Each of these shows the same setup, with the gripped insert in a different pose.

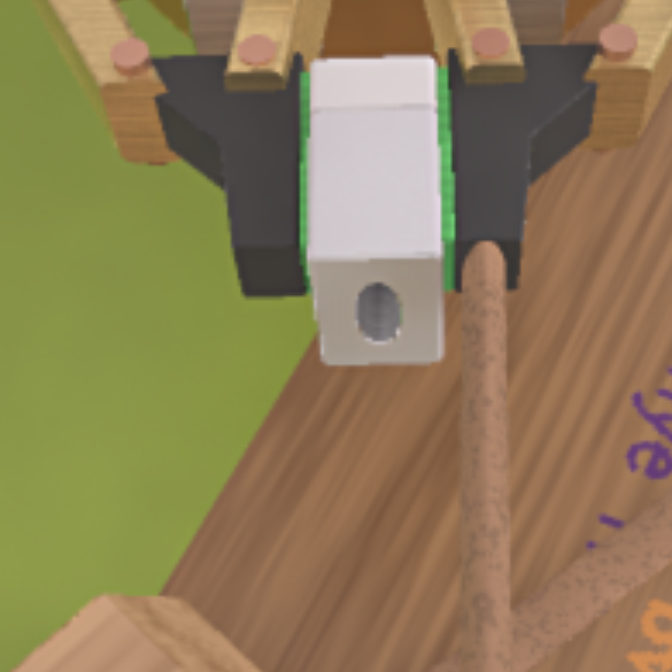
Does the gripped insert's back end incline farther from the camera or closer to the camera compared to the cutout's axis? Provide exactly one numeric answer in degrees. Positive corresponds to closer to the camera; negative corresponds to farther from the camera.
6.0

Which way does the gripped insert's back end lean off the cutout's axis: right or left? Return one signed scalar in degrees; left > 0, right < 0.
2.3

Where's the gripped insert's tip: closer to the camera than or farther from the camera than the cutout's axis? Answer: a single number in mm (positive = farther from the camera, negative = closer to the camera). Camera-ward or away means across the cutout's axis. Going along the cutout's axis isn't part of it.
-8
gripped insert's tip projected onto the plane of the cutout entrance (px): (482, 267)

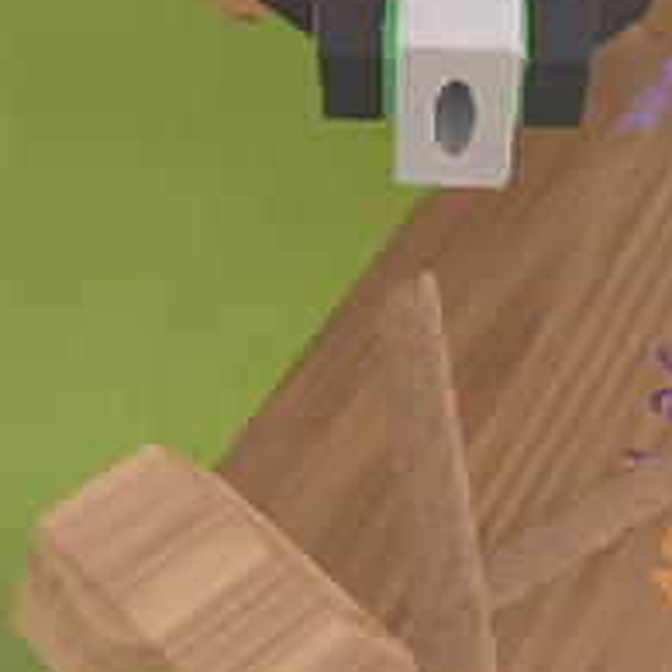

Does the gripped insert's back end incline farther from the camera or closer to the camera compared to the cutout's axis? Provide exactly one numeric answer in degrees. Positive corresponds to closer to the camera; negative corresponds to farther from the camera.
3.0

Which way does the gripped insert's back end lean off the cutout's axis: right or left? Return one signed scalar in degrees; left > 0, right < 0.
-7.0

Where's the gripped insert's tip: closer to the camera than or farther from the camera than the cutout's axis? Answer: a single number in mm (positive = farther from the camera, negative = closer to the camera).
1
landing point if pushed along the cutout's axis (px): (411, 127)

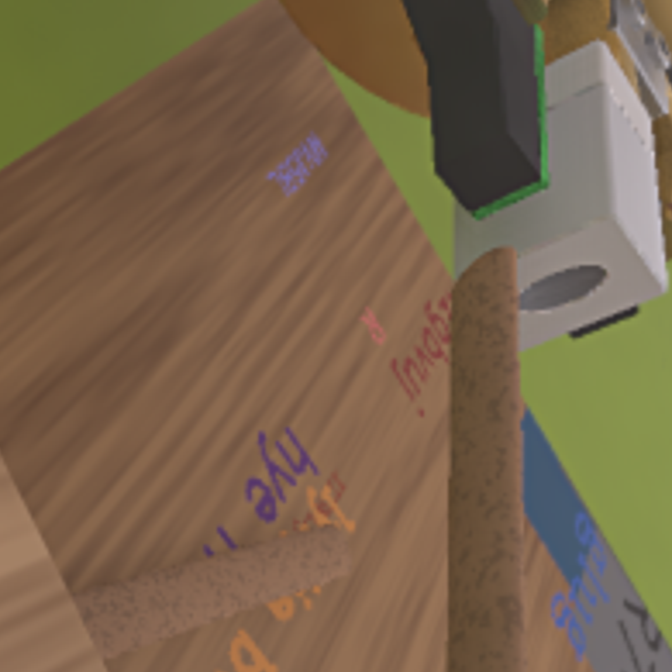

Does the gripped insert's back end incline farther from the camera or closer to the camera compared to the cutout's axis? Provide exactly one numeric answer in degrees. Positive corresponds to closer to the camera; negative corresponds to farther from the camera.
0.0

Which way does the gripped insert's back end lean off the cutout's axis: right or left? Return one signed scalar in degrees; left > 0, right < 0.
0.0

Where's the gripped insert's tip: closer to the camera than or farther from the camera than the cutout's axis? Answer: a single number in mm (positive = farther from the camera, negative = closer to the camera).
-7
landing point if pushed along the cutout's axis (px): (482, 247)

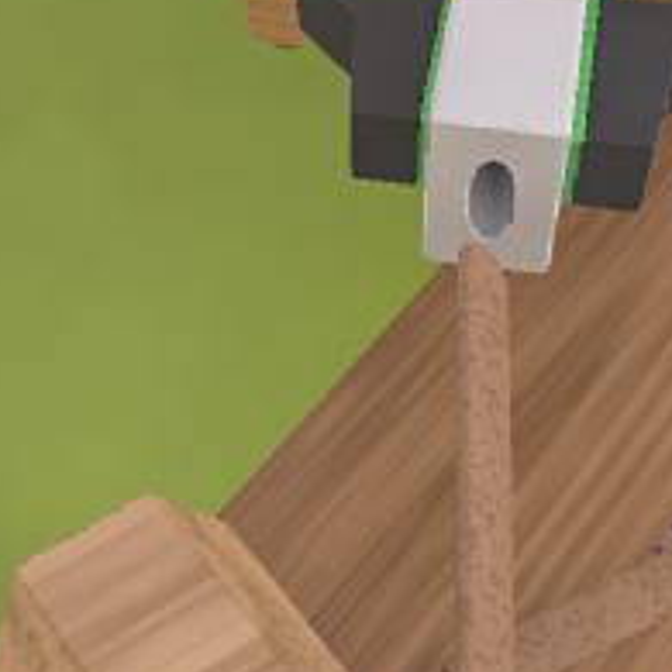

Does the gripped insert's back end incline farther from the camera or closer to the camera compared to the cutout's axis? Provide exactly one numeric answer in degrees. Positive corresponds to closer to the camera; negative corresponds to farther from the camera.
2.1

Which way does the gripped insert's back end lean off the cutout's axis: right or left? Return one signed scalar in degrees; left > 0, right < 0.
-6.7

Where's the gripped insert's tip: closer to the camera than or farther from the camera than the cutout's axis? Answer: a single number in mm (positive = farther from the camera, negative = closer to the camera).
4
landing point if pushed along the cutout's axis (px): (489, 228)

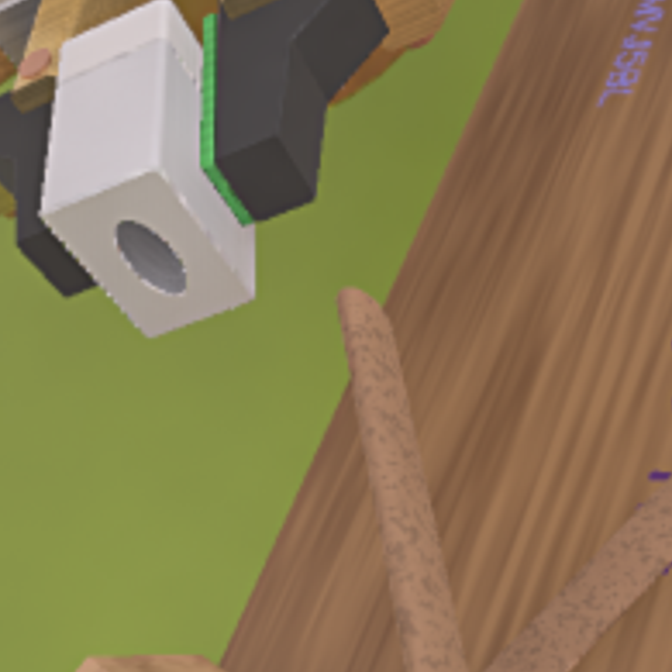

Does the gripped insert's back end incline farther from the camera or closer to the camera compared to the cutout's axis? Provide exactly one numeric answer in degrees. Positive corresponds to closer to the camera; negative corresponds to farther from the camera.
3.3

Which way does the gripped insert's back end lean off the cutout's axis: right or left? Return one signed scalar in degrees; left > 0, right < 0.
-5.1

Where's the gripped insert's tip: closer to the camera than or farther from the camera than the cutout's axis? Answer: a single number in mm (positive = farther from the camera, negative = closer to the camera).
5
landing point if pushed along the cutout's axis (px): (363, 299)

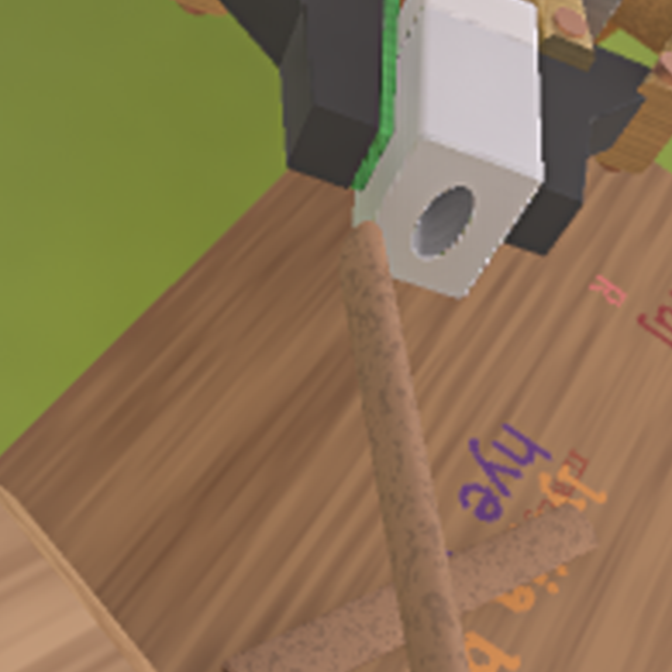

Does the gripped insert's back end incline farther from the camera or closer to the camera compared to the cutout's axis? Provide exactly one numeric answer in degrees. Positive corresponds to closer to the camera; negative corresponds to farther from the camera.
-3.5

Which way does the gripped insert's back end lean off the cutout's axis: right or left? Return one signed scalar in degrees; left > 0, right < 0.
-10.9

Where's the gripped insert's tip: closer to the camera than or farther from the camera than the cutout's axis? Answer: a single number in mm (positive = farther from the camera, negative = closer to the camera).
-3
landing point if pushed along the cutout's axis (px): (363, 198)

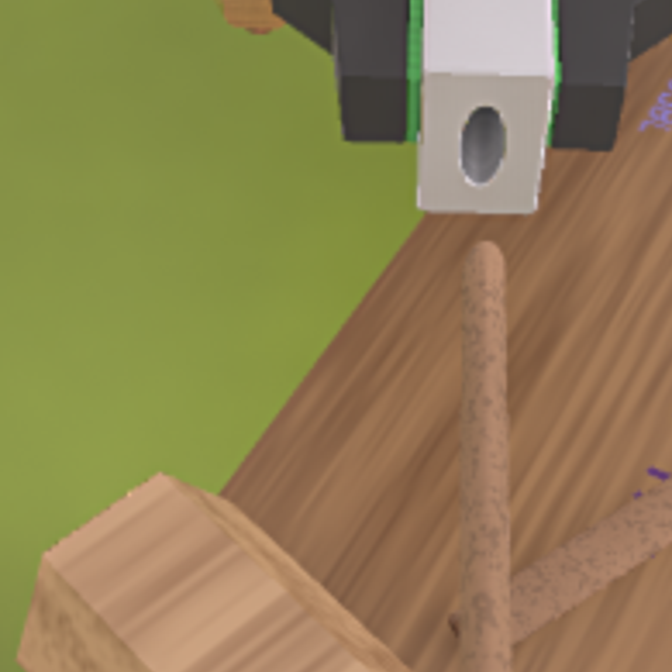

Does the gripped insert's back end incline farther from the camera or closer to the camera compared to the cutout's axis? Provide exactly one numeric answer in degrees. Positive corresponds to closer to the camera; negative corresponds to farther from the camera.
0.0

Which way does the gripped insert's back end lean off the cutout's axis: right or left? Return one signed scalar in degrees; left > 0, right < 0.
0.0

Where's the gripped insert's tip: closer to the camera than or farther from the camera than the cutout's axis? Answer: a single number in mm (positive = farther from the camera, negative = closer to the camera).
0
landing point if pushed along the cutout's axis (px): (482, 147)
